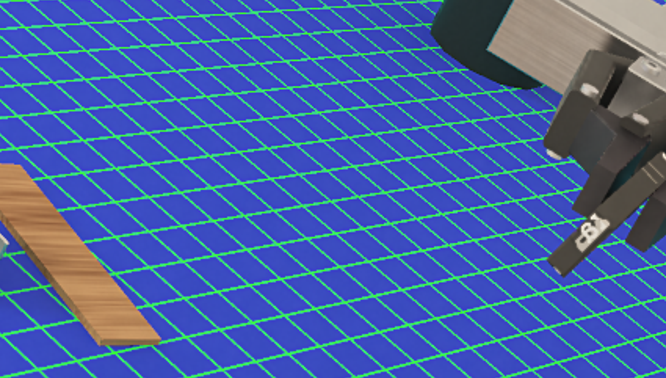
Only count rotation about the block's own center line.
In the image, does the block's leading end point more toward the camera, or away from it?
toward
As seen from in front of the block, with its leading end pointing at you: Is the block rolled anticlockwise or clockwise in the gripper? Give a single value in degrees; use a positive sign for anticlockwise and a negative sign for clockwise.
-15
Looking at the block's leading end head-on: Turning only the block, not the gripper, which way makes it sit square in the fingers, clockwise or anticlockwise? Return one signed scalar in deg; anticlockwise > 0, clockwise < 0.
15
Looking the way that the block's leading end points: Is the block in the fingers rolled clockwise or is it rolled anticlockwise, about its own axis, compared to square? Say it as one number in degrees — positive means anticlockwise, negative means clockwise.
15
